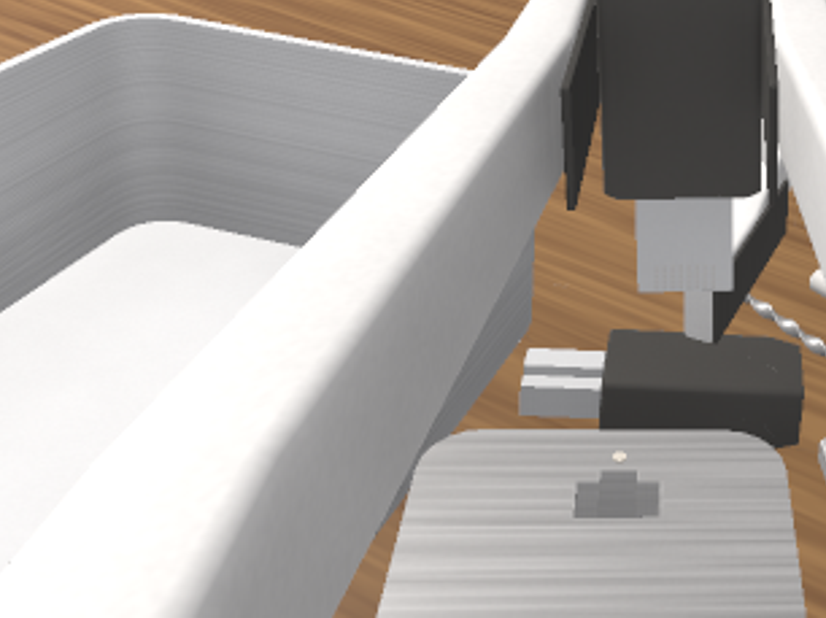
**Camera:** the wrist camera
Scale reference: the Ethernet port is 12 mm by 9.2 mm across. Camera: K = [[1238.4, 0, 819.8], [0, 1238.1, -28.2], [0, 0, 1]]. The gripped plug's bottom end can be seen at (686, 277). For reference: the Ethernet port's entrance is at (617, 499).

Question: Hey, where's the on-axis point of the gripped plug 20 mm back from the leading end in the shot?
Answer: (683, 134)
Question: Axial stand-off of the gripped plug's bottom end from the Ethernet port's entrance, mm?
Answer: 43 mm
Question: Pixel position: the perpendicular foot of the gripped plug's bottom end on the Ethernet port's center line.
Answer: (635, 238)
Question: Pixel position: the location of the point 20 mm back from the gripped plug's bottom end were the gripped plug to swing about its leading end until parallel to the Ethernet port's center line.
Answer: (698, 134)
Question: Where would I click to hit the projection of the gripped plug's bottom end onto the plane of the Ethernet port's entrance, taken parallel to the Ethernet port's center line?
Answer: (663, 547)
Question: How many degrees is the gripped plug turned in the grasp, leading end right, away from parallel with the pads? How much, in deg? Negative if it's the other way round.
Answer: 0
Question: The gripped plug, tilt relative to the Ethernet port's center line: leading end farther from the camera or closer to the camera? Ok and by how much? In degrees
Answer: 0 degrees
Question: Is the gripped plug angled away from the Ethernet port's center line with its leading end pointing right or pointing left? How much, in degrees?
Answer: 5 degrees right
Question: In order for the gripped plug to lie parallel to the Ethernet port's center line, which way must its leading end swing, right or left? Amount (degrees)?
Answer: 5 degrees left
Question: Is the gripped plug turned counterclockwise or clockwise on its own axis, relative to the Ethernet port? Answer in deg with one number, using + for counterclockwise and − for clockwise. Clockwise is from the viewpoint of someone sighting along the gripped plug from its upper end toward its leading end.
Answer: -3
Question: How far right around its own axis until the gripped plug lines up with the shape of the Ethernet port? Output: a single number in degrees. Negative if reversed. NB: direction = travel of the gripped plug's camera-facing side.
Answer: 3
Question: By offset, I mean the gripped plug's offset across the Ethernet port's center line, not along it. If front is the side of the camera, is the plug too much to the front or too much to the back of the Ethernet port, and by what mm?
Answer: Too much to the front, 9 mm.
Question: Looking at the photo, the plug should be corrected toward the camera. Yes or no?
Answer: No
